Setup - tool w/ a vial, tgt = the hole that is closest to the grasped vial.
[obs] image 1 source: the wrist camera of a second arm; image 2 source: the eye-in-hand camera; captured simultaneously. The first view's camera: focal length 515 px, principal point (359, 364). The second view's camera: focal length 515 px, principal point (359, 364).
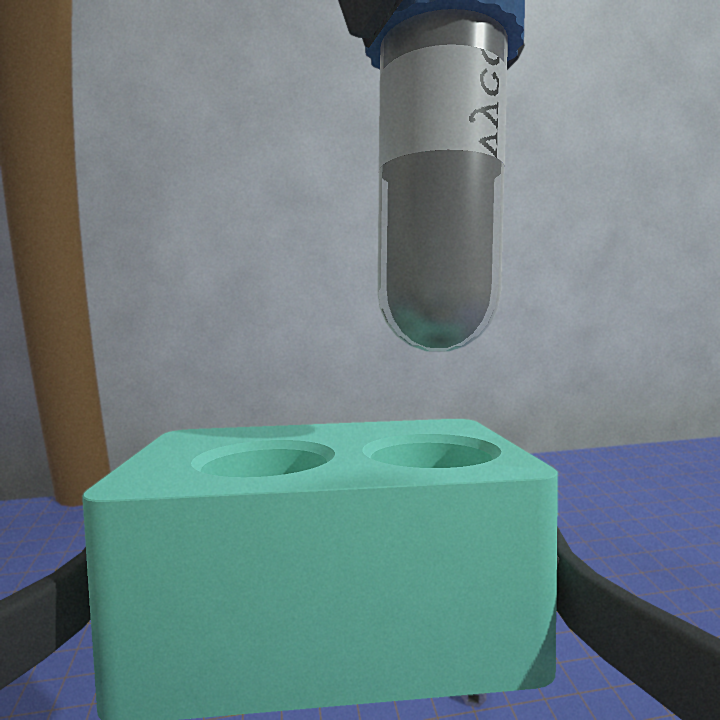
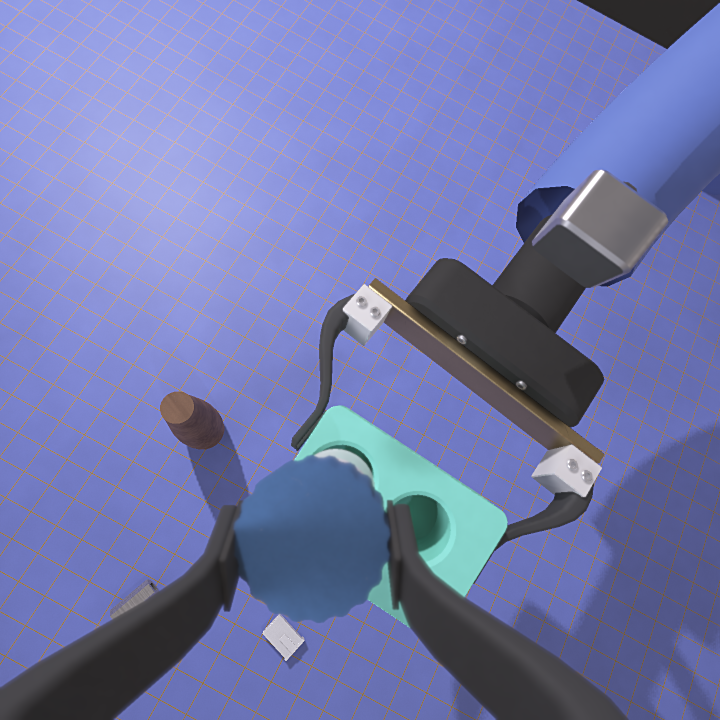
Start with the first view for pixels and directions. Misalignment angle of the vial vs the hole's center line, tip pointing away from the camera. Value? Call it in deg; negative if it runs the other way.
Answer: -2

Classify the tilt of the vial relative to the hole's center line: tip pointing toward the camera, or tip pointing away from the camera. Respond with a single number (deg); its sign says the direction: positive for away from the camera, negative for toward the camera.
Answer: -2

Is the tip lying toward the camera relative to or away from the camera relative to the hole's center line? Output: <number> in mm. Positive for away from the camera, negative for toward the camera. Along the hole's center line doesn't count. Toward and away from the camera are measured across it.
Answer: -0.9

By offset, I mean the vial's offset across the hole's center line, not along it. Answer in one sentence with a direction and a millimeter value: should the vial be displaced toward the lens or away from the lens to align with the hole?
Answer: It should be displaced 0.9 mm away from the lens.

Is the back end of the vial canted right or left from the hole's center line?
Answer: Right

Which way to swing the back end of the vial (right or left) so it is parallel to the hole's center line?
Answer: Left
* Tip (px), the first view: (437, 351)
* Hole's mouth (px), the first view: (430, 448)
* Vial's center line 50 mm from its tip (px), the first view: (441, 119)
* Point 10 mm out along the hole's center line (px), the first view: (430, 405)
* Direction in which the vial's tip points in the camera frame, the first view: [-0.01, 1.00, 0.05]
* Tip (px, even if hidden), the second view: (338, 482)
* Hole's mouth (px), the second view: (341, 478)
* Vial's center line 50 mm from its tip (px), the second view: (324, 512)
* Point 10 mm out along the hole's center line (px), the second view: (340, 482)
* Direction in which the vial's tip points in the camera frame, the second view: [0.03, 0.07, 1.00]
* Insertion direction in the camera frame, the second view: [-0.01, 0.07, 1.00]
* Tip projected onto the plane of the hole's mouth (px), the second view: (339, 474)
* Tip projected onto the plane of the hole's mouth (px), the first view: (438, 449)

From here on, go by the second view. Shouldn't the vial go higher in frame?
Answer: No

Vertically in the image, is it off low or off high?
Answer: High
